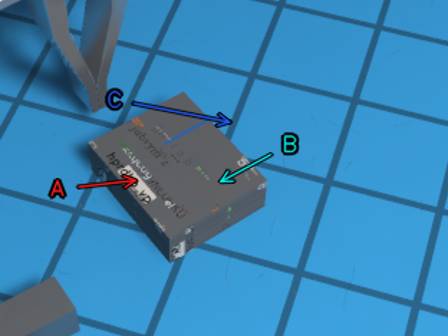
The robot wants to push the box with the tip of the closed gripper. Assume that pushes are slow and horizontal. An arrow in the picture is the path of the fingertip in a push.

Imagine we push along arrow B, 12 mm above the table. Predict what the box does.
It slides, and turns clockwise by about 10° (seen from above).
